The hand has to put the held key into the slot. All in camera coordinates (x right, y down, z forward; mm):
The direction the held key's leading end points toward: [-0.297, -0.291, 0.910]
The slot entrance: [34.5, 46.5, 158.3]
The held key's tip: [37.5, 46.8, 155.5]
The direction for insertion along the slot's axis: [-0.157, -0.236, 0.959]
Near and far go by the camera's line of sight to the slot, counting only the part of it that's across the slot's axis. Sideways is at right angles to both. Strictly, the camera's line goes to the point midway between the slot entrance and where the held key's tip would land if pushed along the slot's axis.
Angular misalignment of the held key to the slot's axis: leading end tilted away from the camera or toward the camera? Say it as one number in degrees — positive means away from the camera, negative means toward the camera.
-8
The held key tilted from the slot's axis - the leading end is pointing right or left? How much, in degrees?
left, 5°
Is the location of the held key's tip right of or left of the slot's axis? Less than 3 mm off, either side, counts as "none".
none
